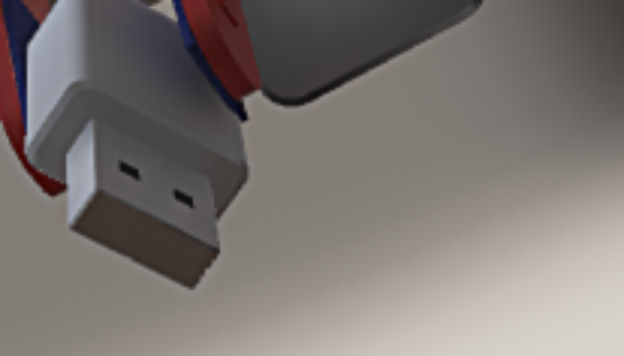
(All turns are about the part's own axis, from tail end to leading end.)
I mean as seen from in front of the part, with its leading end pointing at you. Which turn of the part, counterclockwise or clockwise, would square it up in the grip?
clockwise

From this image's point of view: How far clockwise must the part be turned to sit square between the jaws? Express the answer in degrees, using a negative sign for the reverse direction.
28
